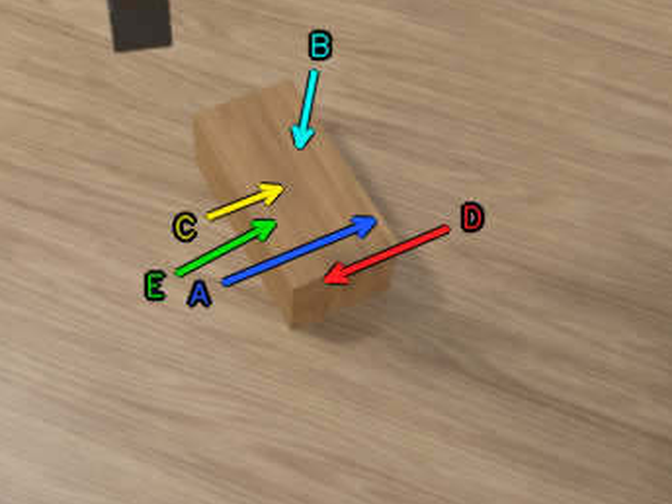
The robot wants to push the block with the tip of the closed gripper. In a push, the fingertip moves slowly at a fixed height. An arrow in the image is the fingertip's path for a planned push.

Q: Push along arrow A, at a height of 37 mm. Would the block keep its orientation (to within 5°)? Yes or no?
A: No
